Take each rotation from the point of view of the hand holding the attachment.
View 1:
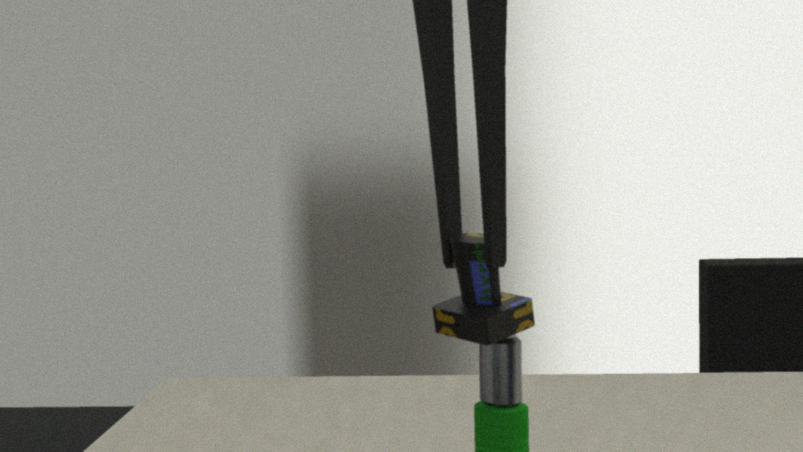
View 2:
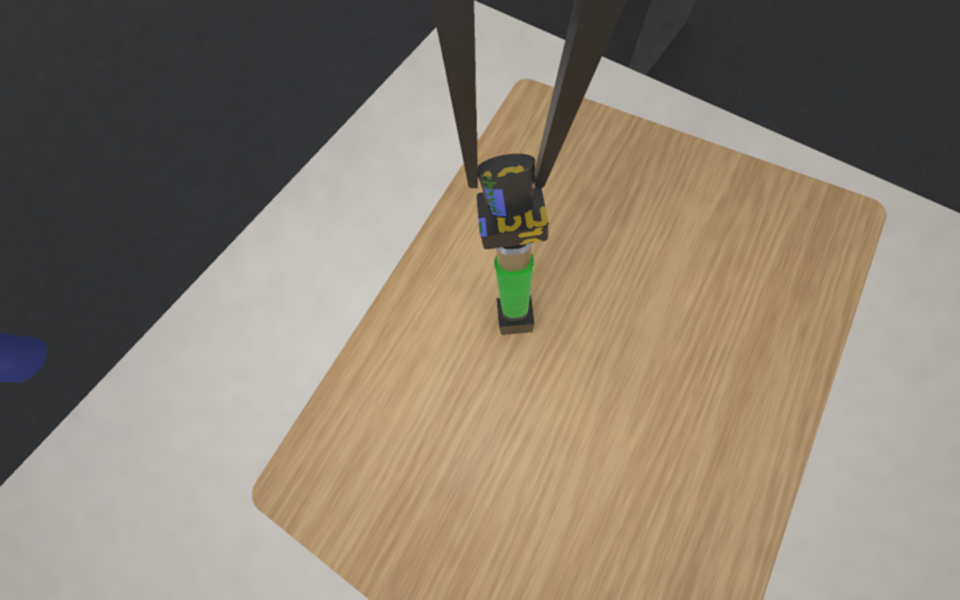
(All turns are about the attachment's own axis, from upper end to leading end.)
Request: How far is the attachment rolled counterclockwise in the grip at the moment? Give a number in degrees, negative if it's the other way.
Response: +4

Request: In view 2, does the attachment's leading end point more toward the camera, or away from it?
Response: Away
